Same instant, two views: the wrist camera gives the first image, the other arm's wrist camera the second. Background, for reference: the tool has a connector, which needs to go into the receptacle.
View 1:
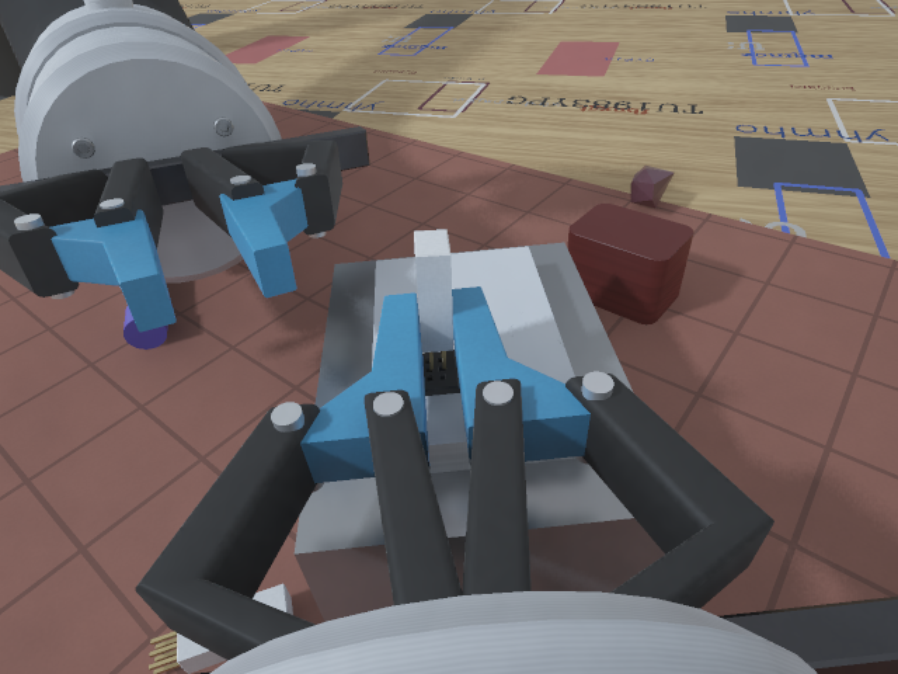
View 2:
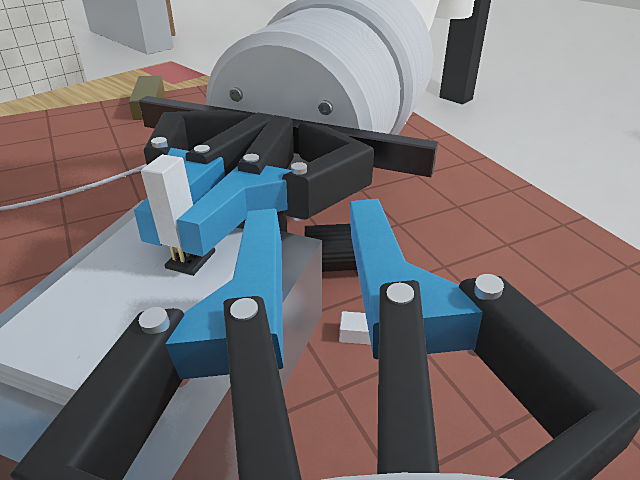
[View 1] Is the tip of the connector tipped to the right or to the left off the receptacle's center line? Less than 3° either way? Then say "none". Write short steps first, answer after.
Tip at [437, 359]
20 mm back along its center line: [433, 278]
If it were straight, that would be at [429, 278]
The difference has a component of 4.2 px to the right
At about 5.47 px/mm, that's 4.2 / 5.47 = 0.8 mm
Its tail end leans asin(0.8 / 20) = 2° that way, so its tip points to the left
Answer: none
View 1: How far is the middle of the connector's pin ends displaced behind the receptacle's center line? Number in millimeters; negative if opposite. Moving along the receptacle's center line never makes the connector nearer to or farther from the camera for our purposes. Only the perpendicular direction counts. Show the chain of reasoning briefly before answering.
View 1: tip at [437, 359], receptacle at [435, 369]
View 2: tip at [184, 254], receptacle at [190, 254]
Let g be the gap along the axis, d the offset away from view 1's camera, and s the offset to the right in view 1
s ≈ 0.6 mm
In view 1 it looks 1.9 mm out along the axis: 0.73 g + 0.69 d = 1.9
In view 2 it looks 0.3 mm out along the axis: 0.8 g - 0.47 d + 0.37 s = 0.3
Solving: g = 1.1 mm, d = 1.6 mm
Answer: +1.6
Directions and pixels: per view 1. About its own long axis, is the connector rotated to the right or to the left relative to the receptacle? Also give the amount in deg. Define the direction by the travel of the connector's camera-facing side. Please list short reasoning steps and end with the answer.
Across its tip, its midline runs from [429, 360] to [445, 358]
Matched to the receptacle, that would run from [429, 360] to [445, 358]
So it's rolled about 0°
Answer: 0°
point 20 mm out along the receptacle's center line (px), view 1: [427, 289]
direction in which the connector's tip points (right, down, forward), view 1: [0.02, 0.77, 0.63]
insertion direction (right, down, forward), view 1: [0.06, 0.77, 0.64]
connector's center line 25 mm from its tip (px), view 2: [164, 173]
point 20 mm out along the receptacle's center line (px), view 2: [177, 192]
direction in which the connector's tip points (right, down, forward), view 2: [0.03, 0.81, 0.59]
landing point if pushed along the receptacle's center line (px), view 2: [184, 257]
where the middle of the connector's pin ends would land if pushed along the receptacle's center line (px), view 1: [437, 363]
